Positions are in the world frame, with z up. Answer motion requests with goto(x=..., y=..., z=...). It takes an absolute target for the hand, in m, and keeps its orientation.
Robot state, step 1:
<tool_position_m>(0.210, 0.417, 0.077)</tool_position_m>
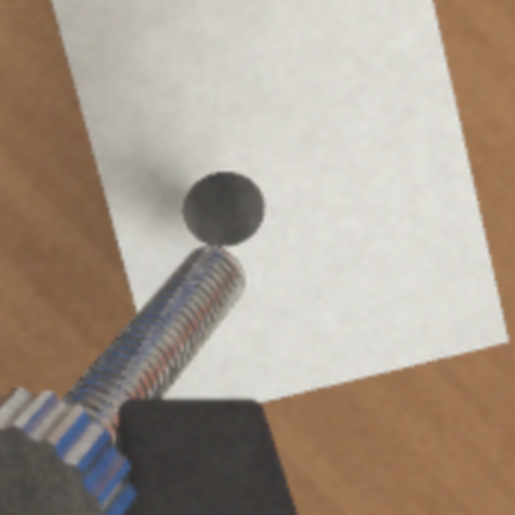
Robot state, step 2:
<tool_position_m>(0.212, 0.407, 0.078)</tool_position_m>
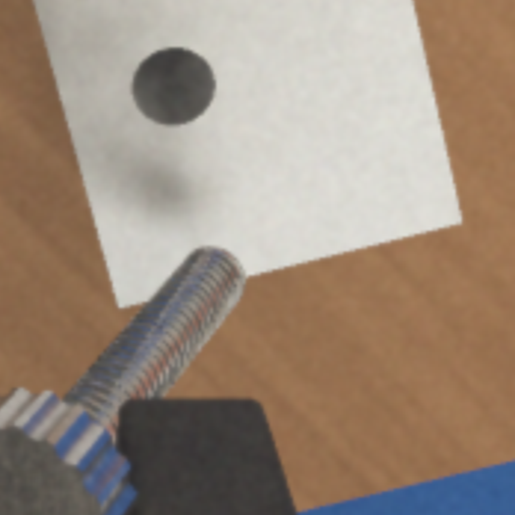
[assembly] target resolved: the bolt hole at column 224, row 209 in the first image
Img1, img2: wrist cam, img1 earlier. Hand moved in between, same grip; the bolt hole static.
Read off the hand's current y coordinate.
0.407
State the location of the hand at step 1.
(0.210, 0.417, 0.077)
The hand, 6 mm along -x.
goto(x=0.206, y=0.407, z=0.078)
